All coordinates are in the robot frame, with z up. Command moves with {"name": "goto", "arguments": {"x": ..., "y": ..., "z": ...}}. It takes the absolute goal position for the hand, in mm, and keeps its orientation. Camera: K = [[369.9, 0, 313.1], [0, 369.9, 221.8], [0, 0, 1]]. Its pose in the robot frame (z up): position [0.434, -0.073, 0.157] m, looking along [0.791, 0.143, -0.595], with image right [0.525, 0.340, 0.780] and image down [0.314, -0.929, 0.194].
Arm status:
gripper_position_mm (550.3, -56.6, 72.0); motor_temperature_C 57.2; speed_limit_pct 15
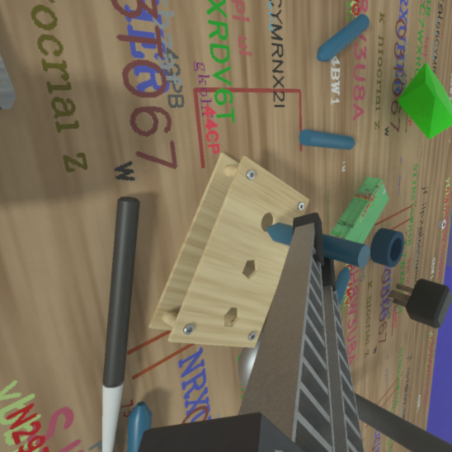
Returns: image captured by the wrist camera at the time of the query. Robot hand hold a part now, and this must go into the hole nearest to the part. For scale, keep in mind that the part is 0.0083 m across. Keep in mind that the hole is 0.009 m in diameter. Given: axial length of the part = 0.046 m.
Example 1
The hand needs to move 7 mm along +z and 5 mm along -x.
{"name": "goto", "arguments": {"x": 545.3, "y": -56.6, "z": 79.0}}

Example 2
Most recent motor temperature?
57.2 C

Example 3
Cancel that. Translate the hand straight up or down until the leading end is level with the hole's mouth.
{"name": "goto", "arguments": {"x": 550.3, "y": -56.6, "z": 65.4}}
